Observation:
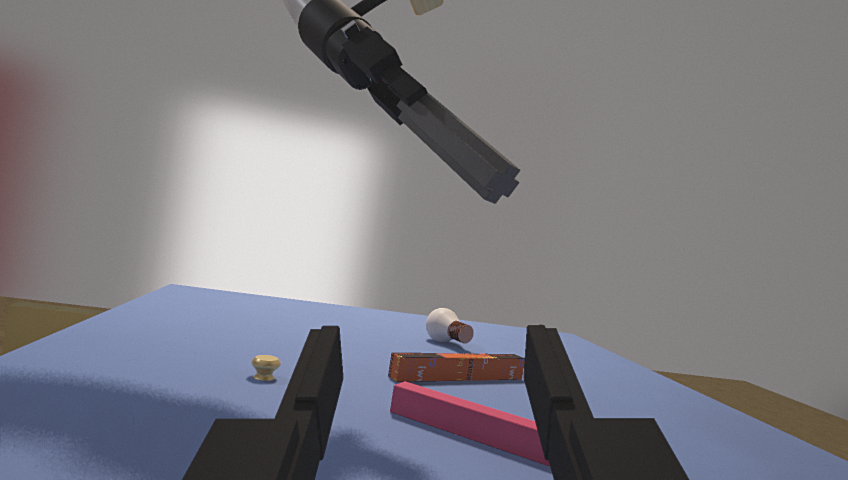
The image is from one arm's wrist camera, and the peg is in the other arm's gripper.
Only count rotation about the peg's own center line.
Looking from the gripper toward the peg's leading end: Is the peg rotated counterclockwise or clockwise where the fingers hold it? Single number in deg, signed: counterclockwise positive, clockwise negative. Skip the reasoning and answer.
-27
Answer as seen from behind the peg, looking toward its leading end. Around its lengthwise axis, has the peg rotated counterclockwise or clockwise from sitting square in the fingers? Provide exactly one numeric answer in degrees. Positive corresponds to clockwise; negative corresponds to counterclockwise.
27
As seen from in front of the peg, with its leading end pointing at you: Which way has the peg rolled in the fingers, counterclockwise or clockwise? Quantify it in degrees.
27° counterclockwise
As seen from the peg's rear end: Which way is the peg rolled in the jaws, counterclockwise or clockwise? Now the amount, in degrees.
27° clockwise
